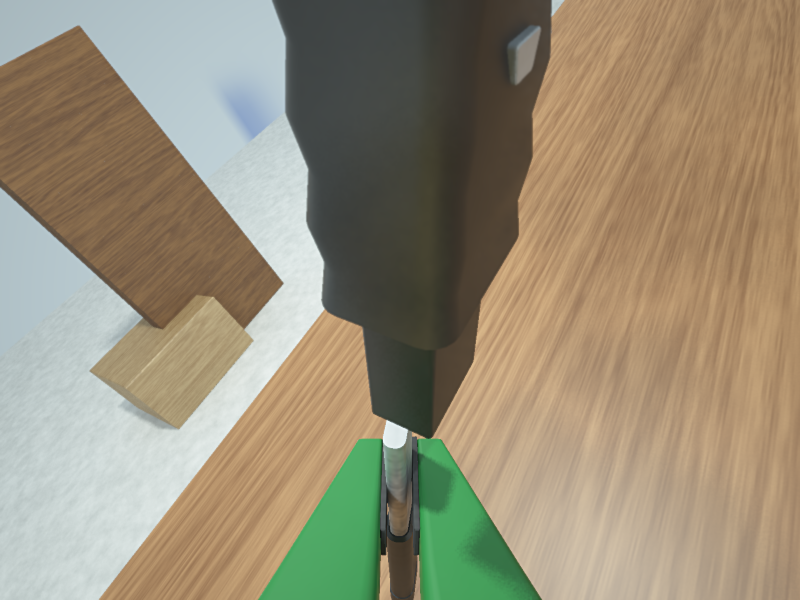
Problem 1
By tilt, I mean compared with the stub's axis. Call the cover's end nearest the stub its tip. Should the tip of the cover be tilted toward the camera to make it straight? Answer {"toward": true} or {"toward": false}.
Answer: {"toward": true}
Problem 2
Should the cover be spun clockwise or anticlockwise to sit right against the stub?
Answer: anticlockwise
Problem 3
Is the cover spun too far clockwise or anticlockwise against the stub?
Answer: clockwise
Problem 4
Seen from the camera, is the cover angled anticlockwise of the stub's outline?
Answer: No
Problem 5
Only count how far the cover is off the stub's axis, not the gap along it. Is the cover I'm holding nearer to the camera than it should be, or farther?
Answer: It's nearer than it should be.
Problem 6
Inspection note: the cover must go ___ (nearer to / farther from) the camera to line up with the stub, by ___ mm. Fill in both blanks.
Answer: Farther from, 2.2 mm
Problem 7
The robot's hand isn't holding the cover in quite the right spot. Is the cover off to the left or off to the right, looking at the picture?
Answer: It's off to the right.
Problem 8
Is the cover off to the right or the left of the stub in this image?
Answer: The right
